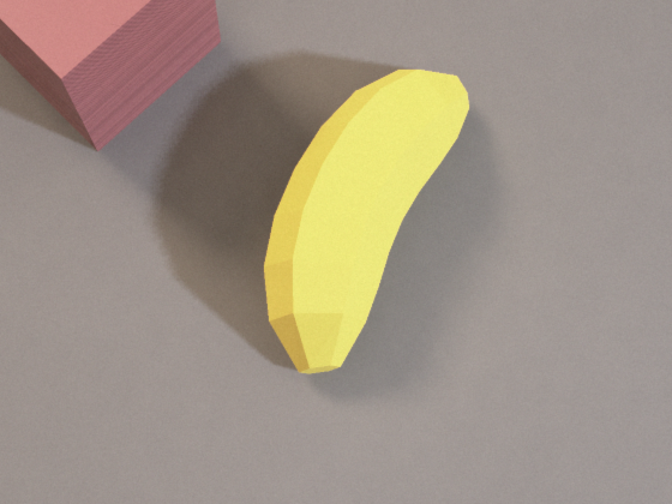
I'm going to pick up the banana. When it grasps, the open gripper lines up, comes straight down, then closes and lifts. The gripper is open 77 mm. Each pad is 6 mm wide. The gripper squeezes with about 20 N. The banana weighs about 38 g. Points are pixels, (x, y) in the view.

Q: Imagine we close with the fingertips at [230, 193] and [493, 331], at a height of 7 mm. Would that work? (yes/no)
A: yes
